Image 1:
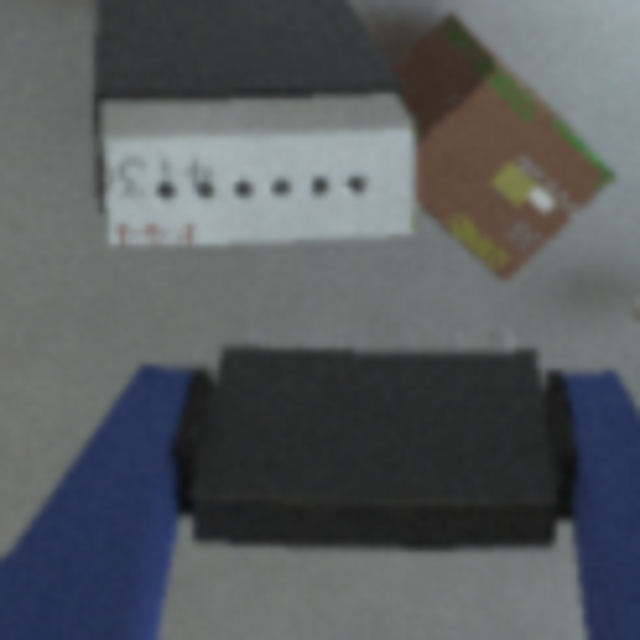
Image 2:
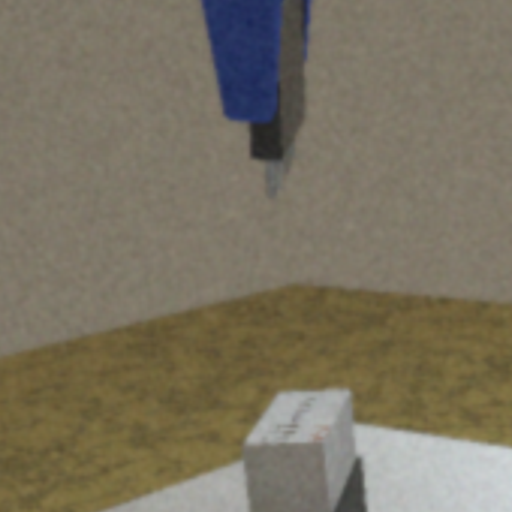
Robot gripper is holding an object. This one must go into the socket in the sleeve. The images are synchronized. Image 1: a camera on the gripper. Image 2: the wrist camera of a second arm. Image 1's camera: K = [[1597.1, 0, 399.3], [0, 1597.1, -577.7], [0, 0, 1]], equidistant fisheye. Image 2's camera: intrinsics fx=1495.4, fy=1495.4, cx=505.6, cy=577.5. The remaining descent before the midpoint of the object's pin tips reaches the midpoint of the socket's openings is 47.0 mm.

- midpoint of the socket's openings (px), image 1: x=261, y=189
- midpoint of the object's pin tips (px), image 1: x=380, y=335
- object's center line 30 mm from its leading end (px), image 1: x=375, y=497
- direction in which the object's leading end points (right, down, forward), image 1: [0.01, 0.03, 1.00]
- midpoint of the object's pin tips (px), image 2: x=281, y=177
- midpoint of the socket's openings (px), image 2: x=299, y=415
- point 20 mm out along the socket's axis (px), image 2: x=289, y=319
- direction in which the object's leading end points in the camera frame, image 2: [-0.03, 0.85, 0.53]
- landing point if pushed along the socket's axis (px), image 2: x=305, y=405
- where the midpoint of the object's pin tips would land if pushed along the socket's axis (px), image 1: x=321, y=187

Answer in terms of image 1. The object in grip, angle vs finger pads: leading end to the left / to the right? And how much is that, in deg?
0°

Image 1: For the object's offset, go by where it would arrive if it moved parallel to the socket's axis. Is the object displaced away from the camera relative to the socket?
Yes

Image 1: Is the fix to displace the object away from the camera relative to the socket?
No

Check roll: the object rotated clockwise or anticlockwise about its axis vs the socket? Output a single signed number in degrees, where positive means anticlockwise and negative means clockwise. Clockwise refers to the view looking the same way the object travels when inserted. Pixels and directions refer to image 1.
0

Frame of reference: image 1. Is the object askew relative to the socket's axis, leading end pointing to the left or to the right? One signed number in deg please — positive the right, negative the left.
12

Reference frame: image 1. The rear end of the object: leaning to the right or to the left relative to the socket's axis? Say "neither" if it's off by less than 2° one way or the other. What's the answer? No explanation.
left

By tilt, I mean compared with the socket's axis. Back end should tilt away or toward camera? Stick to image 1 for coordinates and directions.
toward

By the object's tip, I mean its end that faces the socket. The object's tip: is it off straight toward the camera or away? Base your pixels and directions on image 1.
Toward, by 2°.

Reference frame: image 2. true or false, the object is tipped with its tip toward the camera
false
